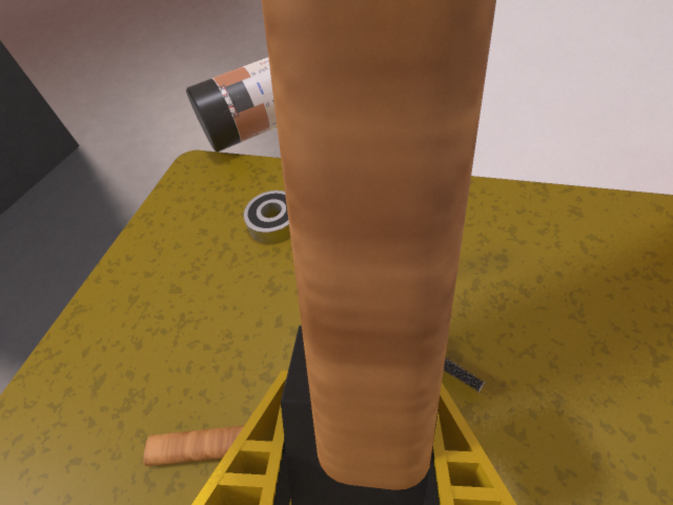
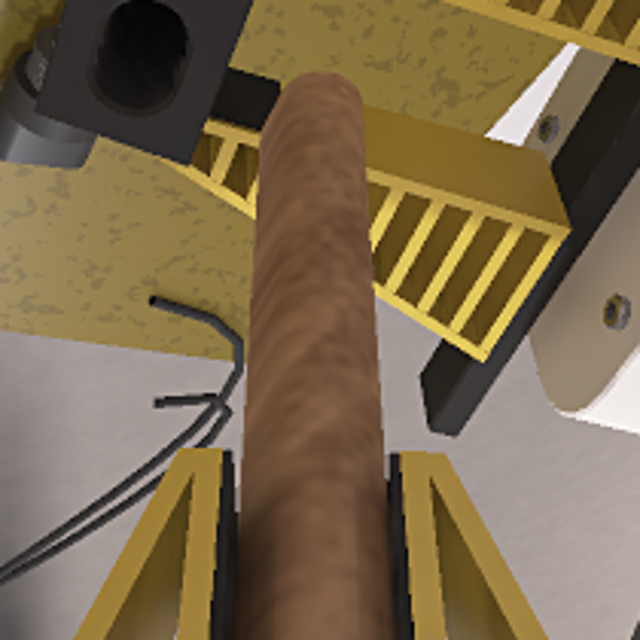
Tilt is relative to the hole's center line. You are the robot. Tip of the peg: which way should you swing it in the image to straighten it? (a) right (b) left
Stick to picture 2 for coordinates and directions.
a

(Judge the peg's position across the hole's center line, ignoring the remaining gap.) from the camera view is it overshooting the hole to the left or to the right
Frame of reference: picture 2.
to the right

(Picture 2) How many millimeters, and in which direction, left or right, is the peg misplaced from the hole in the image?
21.9 mm, right

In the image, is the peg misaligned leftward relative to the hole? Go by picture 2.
No

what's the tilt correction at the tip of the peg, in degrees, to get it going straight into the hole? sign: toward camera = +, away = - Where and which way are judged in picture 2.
-2°

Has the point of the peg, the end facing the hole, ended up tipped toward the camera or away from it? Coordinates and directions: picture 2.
Toward the camera

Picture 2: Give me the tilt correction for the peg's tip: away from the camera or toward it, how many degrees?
Away from the camera, 2°

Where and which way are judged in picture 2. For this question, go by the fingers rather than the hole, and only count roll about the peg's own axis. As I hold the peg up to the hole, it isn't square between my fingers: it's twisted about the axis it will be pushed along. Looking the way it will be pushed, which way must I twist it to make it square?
Counterclockwise

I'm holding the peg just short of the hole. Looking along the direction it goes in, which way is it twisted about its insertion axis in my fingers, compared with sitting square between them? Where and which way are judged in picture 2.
Clockwise

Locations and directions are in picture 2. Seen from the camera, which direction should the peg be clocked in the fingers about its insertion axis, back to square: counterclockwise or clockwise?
counterclockwise

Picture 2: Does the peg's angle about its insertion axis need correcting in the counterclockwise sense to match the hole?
Yes.

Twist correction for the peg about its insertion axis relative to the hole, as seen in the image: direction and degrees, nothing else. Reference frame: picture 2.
counterclockwise 4°
